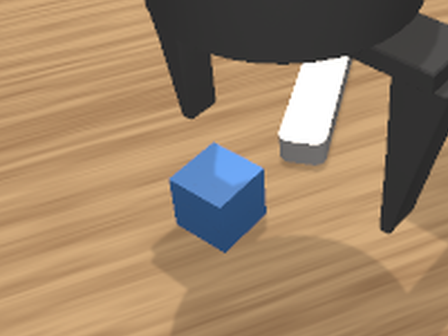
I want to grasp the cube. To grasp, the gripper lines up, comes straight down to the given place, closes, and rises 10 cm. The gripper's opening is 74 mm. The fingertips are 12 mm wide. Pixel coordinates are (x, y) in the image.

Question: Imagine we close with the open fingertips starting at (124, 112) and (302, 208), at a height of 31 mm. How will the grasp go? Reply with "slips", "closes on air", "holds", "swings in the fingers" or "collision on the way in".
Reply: closes on air
